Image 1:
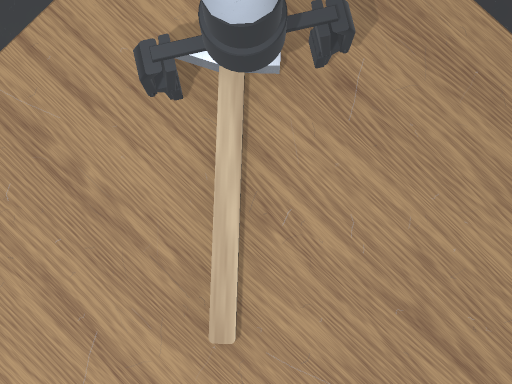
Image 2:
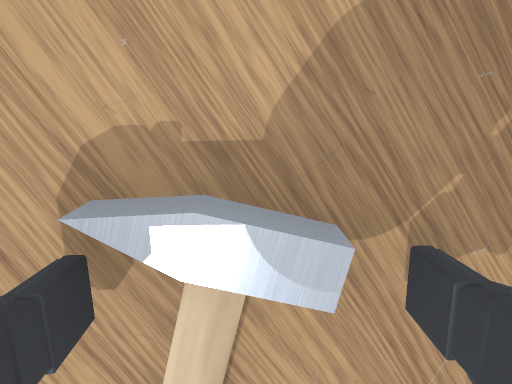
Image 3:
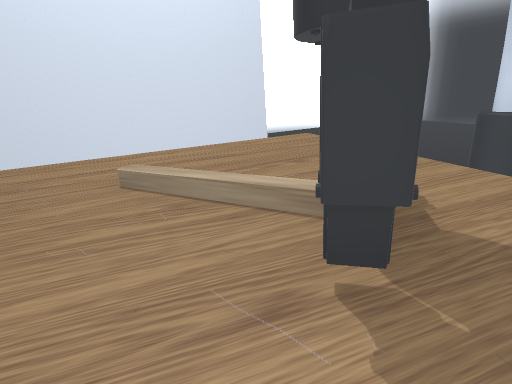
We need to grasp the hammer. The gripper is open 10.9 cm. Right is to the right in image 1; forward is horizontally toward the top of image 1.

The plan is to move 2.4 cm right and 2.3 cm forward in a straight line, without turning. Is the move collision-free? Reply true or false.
false
